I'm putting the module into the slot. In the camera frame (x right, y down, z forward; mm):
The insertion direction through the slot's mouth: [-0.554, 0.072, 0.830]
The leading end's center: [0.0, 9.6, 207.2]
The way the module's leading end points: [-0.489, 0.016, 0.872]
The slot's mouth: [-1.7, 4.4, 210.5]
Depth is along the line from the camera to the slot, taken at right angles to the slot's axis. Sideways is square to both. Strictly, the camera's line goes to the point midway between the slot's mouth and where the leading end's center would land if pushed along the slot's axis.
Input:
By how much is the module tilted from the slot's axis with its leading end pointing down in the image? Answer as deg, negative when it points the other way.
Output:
-3
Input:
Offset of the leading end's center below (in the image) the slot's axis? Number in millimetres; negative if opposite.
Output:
5
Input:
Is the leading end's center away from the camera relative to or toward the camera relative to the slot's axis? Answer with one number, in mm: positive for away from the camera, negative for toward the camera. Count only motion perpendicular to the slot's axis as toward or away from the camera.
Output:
-1
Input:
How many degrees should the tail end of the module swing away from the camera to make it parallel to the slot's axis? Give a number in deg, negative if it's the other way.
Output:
5
